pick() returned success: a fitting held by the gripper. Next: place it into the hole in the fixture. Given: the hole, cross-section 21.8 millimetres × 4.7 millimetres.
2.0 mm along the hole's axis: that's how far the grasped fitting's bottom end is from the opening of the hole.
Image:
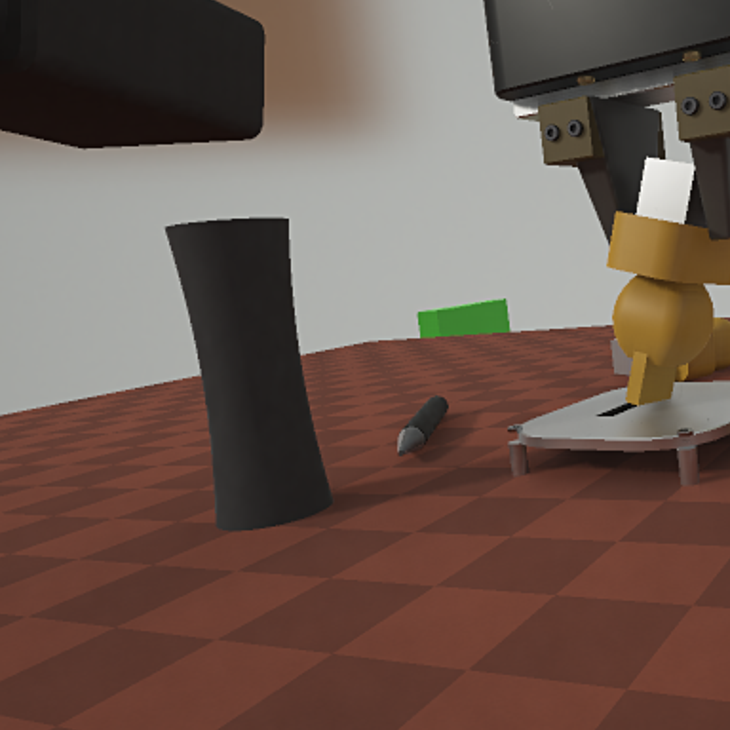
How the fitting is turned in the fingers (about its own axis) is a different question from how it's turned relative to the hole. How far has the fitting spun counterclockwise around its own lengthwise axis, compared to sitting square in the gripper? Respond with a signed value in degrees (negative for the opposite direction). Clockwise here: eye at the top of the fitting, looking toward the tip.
1
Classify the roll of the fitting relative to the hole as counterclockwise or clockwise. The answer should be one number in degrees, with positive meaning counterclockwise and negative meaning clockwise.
1
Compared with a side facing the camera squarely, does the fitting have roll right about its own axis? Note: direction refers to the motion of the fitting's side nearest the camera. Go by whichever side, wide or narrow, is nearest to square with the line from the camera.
No
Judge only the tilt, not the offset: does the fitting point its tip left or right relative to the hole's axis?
Left
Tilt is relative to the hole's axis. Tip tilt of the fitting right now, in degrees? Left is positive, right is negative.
+16°
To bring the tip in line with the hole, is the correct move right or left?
Left
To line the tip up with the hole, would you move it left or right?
Left
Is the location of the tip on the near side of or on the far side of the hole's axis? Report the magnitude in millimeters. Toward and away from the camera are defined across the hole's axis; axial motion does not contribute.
Hard to tell from this view: probably between 5 mm to the near side and 8 mm to the far side. A closer look or another angle would help.
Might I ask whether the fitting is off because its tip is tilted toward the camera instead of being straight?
No
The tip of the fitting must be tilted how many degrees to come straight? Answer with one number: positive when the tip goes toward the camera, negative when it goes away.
+3°
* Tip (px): (648, 400)
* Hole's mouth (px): (624, 407)
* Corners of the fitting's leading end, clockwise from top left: (626, 402), (658, 395), (670, 398), (638, 405)
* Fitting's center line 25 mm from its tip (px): (663, 321)
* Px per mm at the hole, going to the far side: 0.6
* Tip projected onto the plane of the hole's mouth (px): (649, 406)
